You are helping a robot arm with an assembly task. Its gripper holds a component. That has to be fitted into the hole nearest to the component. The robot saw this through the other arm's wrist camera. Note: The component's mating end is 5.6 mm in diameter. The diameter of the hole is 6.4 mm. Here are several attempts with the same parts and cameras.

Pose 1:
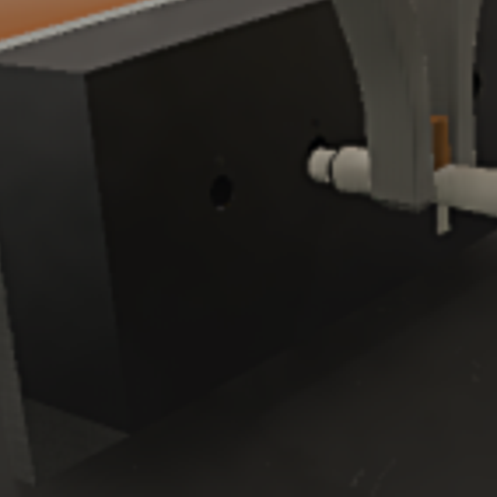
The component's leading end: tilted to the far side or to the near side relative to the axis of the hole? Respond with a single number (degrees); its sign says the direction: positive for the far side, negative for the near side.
-0.4
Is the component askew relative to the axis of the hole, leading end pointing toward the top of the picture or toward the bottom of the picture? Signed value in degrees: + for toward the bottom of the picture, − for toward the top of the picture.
-0.1
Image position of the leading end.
(318,164)
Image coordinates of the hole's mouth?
(222,191)
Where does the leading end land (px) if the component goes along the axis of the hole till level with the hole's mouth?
(215,148)
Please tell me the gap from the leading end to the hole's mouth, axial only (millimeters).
26

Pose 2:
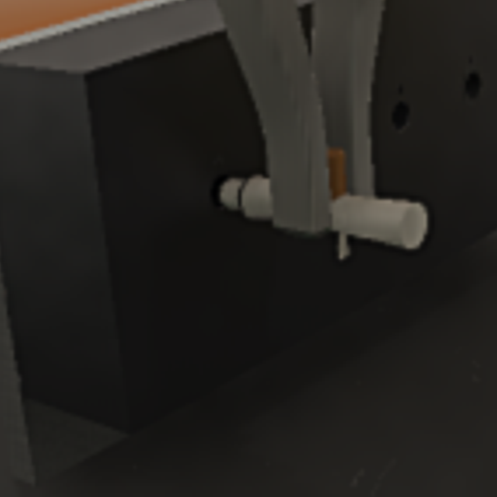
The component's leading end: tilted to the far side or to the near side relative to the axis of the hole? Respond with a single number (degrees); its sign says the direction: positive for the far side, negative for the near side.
0.0
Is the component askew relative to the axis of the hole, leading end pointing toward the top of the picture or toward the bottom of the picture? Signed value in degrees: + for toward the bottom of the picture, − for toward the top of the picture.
0.0
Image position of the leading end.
(230,192)
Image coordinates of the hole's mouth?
(222,191)
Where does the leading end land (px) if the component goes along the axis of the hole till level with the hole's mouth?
(222,191)
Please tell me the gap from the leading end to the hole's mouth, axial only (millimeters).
2

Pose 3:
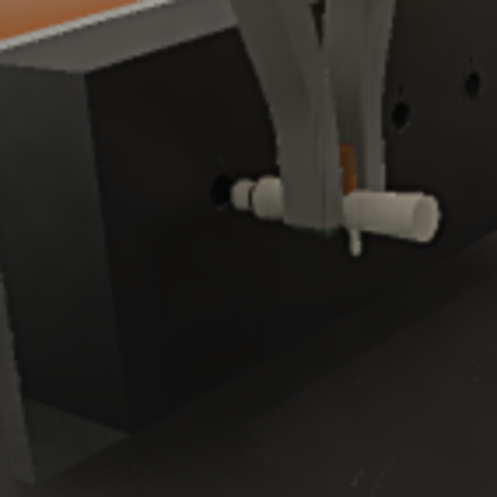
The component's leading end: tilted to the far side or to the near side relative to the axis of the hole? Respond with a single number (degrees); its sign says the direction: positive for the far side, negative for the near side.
+1.5
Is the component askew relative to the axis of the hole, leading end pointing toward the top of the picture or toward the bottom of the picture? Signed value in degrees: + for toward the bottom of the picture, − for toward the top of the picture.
+2.1
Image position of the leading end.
(241,194)
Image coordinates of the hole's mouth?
(222,191)
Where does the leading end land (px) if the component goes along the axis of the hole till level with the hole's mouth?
(221,191)
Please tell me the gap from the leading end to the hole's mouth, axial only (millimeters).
5

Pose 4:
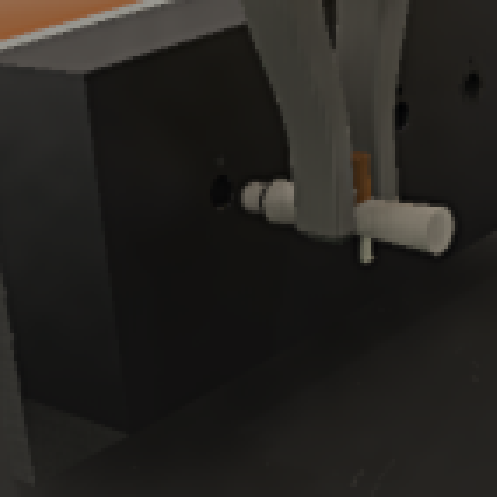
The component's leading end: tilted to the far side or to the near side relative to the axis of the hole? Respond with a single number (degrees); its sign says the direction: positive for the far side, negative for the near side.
0.0
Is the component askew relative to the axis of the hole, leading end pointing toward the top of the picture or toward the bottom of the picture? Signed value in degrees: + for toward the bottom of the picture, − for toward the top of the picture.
0.0
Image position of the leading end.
(252,196)
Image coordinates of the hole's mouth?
(222,191)
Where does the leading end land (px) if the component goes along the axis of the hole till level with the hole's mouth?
(222,191)
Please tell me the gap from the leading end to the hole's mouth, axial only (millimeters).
8

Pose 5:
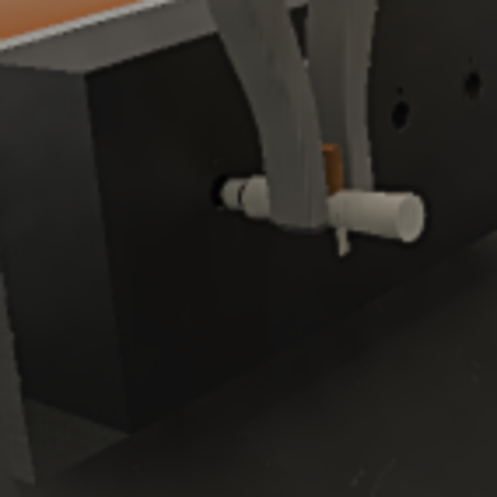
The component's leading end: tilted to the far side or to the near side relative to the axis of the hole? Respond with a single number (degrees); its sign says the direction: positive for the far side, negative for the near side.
+2.9
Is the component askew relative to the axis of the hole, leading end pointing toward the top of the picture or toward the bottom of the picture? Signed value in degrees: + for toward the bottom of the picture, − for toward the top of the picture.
+1.7
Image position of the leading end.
(232,193)
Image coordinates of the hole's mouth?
(222,191)
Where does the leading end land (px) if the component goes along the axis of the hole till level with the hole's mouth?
(222,191)
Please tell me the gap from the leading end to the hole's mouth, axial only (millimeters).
3

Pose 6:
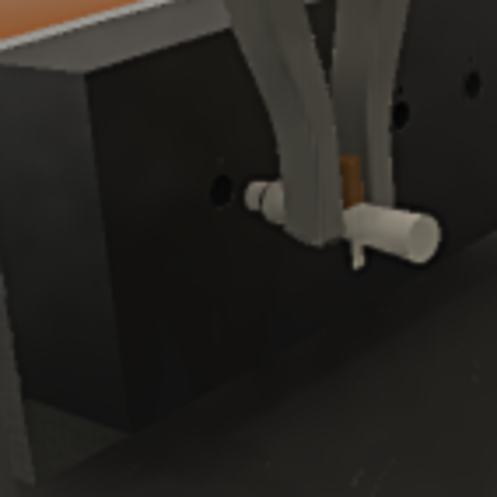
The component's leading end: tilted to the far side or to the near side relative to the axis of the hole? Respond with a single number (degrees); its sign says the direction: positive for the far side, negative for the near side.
+7.4
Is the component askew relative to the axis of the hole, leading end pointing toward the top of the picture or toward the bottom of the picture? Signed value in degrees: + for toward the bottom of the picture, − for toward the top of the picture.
-3.0
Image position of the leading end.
(255,195)
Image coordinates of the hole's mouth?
(222,191)
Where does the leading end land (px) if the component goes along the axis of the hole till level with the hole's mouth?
(222,189)
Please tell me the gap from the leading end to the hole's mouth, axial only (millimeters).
9

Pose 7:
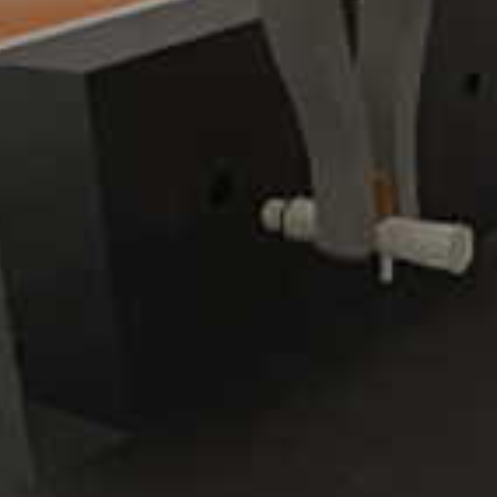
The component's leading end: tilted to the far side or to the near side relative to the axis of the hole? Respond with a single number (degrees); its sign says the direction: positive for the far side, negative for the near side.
0.0
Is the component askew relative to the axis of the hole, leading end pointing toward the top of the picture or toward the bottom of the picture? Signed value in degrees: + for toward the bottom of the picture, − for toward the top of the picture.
0.0
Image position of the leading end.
(271,213)
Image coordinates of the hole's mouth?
(222,191)
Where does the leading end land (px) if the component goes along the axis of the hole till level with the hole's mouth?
(231,206)
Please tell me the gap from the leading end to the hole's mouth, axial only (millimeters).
10
